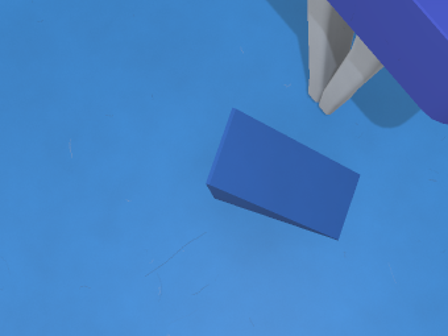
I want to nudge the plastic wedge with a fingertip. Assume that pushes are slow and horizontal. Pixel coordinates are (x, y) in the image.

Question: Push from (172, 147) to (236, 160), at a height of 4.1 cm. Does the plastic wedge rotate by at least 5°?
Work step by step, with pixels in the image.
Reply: In the image, it goes mostly right.
The center of mass is at (269, 175). Projected to the push's height, it's at (270, 166).
The push's line passes through the center of mass.
Pushing right, through the center of mass, slides it with almost no turn.
Answer: No
